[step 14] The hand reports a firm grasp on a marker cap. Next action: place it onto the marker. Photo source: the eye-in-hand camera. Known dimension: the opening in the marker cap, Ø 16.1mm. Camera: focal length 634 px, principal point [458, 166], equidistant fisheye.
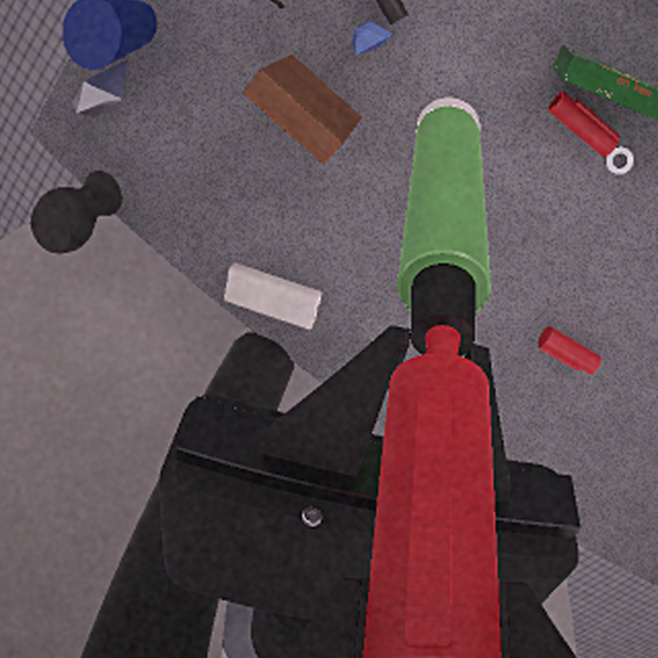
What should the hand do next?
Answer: It's lined up and straight, so guide it straight on.
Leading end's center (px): [439, 386]
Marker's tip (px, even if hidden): [441, 376]
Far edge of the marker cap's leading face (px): [438, 417]
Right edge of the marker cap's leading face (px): [488, 387]
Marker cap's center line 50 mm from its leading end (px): [432, 630]
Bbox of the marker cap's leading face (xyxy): [390, 352, 488, 417]
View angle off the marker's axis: 47°
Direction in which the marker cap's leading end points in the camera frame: [0.00, -0.47, 0.88]
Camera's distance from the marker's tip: 12.7 cm
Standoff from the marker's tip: 2.9 mm
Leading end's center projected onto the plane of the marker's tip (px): [439, 375]
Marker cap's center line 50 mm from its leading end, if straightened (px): [432, 630]
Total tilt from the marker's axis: 0°
